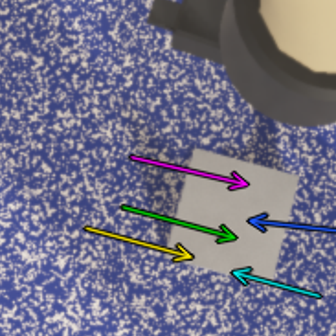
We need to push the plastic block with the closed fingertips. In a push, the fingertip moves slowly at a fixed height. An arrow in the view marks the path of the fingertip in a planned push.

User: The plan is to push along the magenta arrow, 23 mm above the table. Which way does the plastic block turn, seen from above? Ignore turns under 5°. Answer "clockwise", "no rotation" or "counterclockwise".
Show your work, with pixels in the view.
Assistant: The push goes from (131, 157) to (246, 184).
In the view, it goes mostly right.
The center of mass is at (228, 218).
The push's line passes above the center of mass.
Pushing right, above the center of mass, turns it clockwise.
Answer: clockwise
